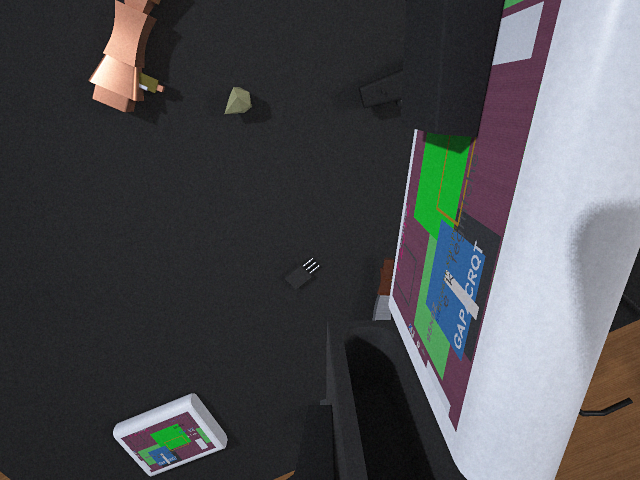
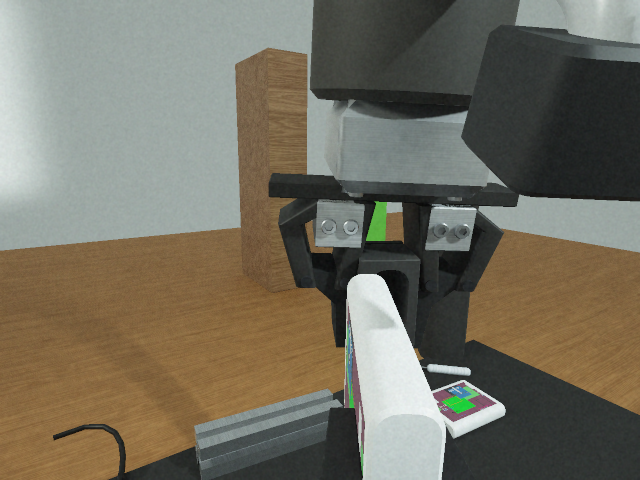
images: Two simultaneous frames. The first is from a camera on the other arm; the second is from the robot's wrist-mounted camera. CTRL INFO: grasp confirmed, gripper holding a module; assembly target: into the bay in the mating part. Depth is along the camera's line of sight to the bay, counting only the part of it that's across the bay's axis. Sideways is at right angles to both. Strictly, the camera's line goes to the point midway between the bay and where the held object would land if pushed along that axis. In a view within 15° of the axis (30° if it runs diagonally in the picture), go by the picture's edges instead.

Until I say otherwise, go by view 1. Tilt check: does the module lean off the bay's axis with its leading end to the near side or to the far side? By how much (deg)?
Near side, 1 deg
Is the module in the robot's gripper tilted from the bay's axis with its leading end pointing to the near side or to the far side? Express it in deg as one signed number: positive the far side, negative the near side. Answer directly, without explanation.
-1
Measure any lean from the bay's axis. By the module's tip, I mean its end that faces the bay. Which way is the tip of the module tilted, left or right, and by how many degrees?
Left, 4 degrees
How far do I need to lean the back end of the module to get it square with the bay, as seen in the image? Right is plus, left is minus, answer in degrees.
-4°
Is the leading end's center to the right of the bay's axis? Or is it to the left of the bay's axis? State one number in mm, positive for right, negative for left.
+10.8
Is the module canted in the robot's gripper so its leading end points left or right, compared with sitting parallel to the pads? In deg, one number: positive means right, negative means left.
0
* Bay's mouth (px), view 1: x=388, y=398
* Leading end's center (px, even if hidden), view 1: x=445, y=368
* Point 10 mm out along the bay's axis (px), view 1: x=391, y=359
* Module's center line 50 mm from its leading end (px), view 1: x=502, y=106
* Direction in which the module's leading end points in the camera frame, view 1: [-0.08, 0.94, 0.33]
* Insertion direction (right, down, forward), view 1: [0.00, 0.94, 0.33]
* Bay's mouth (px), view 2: x=386, y=339
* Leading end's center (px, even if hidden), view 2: x=364, y=346
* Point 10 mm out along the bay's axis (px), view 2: x=392, y=353
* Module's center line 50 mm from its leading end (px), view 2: x=384, y=453
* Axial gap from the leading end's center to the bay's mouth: 9.6 mm
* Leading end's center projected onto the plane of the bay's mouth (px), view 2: x=360, y=333
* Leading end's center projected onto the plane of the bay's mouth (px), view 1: x=440, y=407
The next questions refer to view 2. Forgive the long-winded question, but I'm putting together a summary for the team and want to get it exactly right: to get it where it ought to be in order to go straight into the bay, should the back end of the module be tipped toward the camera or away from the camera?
Away
